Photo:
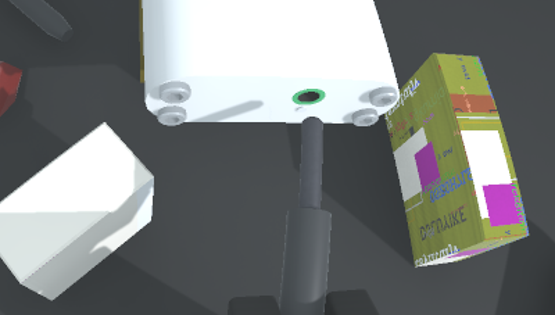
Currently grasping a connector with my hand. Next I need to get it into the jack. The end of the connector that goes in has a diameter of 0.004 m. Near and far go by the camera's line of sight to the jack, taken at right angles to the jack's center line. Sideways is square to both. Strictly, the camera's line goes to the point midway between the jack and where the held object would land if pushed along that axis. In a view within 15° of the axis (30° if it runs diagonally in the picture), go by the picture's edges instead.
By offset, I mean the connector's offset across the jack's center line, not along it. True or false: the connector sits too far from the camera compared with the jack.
False
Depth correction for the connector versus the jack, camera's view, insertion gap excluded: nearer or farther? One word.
farther
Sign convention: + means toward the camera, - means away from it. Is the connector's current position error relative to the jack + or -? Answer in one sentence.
The error is +.
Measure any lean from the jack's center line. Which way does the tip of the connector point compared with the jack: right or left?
Right
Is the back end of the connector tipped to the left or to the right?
left
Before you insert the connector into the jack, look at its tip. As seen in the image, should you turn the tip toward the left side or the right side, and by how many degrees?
The left side, 10 degrees
